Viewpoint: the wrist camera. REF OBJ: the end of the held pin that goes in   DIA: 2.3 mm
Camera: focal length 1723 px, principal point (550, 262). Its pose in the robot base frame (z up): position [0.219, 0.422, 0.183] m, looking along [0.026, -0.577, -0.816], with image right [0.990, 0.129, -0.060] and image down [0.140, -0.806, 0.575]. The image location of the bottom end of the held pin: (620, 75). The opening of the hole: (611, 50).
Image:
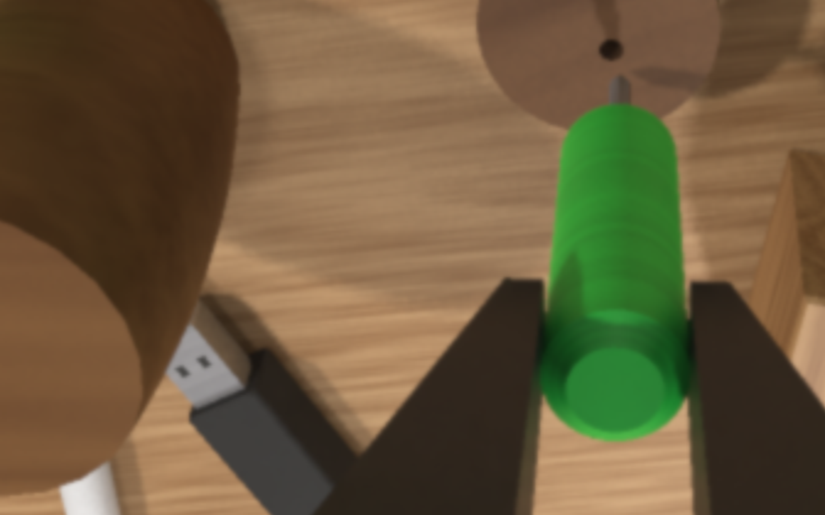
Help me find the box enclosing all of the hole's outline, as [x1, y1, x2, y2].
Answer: [599, 39, 623, 60]
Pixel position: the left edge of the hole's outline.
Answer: (599, 49)
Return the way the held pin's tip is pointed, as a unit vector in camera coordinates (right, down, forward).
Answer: [0.04, -0.44, 0.90]
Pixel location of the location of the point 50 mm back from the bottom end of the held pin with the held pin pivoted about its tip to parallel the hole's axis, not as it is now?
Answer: (604, 361)
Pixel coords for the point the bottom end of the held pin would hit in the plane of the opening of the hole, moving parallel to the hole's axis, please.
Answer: (620, 67)
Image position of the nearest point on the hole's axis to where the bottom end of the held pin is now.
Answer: (610, 57)
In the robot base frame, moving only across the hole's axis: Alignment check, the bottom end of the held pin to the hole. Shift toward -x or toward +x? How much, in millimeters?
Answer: -x, 1 mm
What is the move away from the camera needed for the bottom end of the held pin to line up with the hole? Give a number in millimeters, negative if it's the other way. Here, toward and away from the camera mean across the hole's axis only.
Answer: -2
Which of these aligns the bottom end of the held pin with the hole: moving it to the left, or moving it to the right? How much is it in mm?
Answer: left, 1 mm
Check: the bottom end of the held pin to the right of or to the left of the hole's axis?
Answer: right
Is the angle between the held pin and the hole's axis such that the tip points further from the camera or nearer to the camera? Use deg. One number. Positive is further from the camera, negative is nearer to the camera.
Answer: 9
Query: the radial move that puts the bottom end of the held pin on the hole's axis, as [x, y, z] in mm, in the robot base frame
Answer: [-1.3, 2.0, 0.0]
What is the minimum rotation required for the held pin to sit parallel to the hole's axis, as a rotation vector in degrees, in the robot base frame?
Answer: [9, 0, 0]
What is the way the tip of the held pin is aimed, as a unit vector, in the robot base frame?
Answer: [0.00, -0.16, -0.99]
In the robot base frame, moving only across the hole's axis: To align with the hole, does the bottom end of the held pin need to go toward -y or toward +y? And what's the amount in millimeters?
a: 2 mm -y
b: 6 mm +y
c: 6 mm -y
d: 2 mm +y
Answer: d
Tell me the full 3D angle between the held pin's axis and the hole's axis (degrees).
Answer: 9 degrees
